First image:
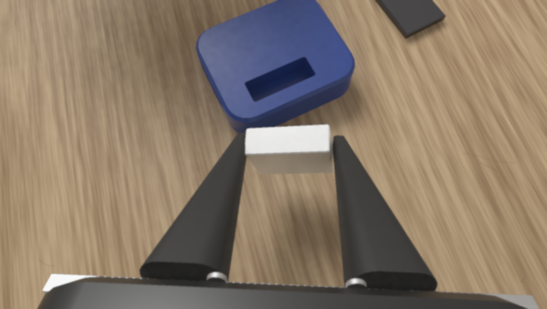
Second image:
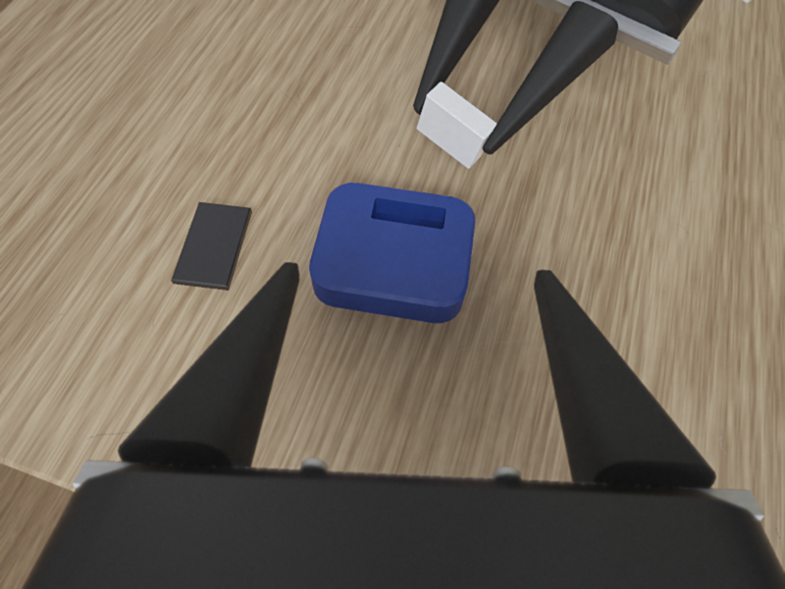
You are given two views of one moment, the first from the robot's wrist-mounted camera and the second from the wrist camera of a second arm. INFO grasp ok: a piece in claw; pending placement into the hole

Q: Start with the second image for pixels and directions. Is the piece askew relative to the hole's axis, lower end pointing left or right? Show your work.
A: Lower end at [448, 141]
20 mm back along its center line: [460, 115]
If it were straight, that would be at [454, 110]
The difference has a component of 6.4 px right
At about 2.21 px/mm, that's 6.4 / 2.21 = 2.9 mm
Its rear end leans asin(2.9 / 20) = 8° that way, so its lower end points left
Answer: left
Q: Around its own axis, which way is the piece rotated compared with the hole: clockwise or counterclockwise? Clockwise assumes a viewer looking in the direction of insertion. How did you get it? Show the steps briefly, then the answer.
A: Across its lower end, its midline runs from [423, 122] to [474, 161]
Matched to the hole, that would run from [417, 133] to [480, 149]
So it's rolled about 28° clockwise
Answer: clockwise
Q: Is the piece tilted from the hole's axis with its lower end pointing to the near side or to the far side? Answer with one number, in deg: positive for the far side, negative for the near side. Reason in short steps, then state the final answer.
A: Lower end at [448, 141]
20 mm back along its center line: [460, 115]
If it were straight, that would be at [454, 110]
The difference has a component of 3.8 px to the near side
At about 1.59 px/mm, that's 3.8 / 1.59 = 2.4 mm
Its rear end leans asin(2.4 / 20) = 7° that way, so its lower end points to the far side
Answer: 7
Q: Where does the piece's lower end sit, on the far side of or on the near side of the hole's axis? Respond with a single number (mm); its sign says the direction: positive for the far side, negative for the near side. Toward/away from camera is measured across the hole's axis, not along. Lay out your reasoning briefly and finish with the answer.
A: The second image: lower end at [448, 141], hole at [408, 213]
The first image: lower end at [296, 161], hole at [280, 78]
Let g be the gap along the axis, d the offset away from the second image's camera, and s the offset to the right in the second image
s ≈ 14.2 mm
In the second image it looks 35.9 mm out along the axis: 0.6 g + 0.8 d - 0.04 s = 35.9
In the first image it looks -35.8 mm out along the axis: 0.51 g - 0.77 d - 0.38 s = -35.8
Solving: g = 4.3 mm, d = 42.3 mm
Answer: 42.3
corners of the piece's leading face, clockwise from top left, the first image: [261, 151], [332, 149], [333, 172], [260, 173]
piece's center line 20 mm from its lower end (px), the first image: [288, 143]
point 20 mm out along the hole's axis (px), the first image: [279, 55]
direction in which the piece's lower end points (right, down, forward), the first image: [0.21, 0.37, 0.91]
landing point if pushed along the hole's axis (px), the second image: [447, 148]
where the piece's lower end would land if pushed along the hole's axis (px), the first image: [296, 164]
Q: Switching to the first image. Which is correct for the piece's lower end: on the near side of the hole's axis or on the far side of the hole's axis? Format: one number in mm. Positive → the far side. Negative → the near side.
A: -43.9
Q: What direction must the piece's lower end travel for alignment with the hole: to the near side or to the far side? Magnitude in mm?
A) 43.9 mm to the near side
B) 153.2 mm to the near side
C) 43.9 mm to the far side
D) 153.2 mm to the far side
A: C
